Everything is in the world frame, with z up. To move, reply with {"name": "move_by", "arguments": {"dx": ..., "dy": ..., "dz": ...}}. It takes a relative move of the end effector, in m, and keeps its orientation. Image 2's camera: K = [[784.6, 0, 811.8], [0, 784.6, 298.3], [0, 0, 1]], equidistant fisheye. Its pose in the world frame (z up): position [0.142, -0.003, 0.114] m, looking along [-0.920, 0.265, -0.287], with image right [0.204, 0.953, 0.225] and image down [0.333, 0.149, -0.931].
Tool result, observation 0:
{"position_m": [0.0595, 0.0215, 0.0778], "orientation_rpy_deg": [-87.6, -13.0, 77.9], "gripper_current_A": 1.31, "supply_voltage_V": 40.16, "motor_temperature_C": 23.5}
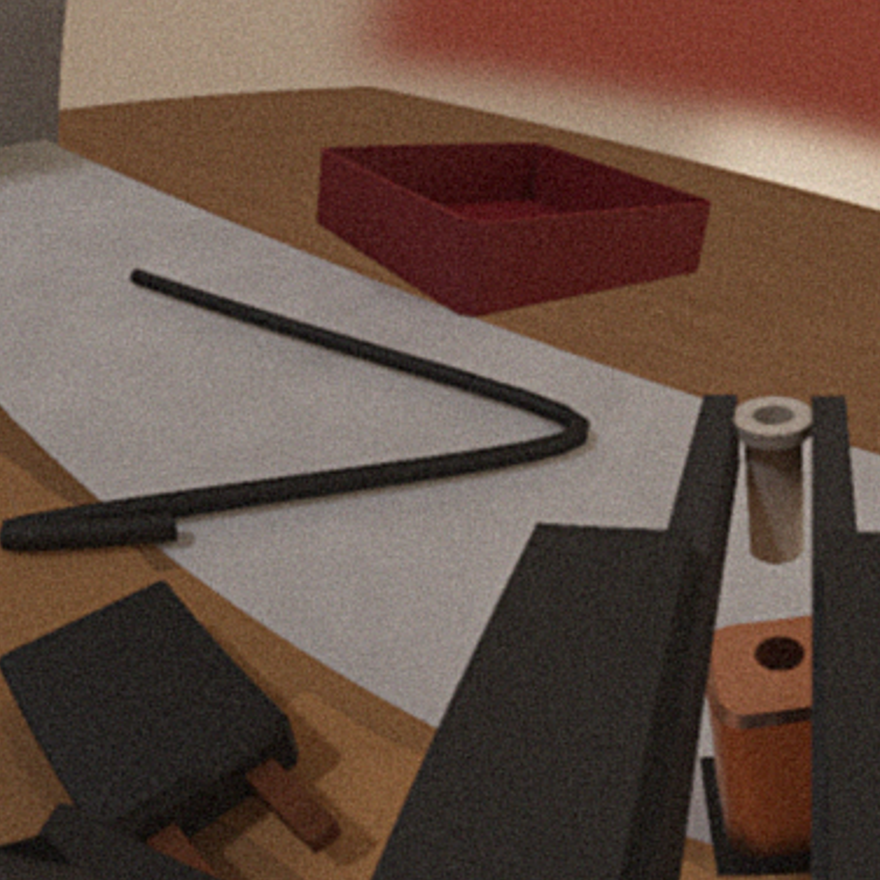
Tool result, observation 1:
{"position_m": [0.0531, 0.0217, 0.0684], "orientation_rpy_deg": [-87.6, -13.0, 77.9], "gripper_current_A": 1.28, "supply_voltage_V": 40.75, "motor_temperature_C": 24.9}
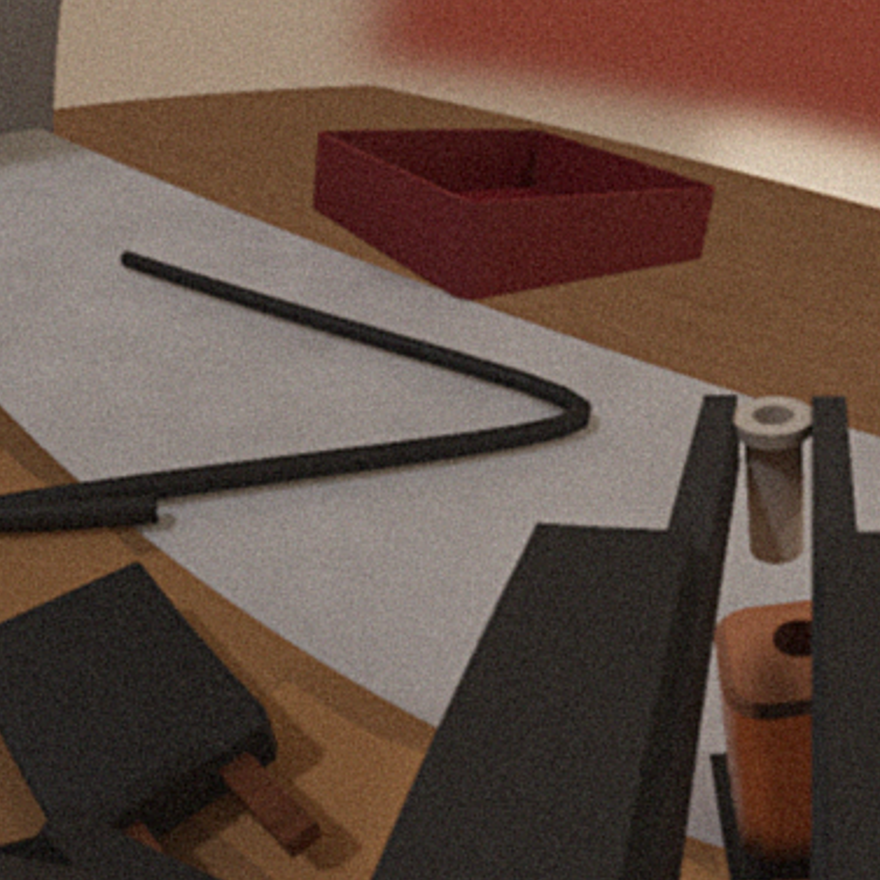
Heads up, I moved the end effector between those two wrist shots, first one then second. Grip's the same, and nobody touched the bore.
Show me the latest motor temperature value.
24.9 C

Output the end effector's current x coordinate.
0.0531 m
